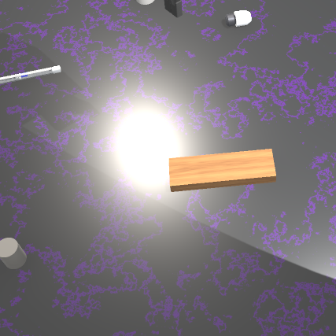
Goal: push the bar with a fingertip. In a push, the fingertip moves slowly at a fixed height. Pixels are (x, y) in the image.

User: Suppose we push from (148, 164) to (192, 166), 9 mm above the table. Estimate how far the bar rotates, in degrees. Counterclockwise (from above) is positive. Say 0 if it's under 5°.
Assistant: 0
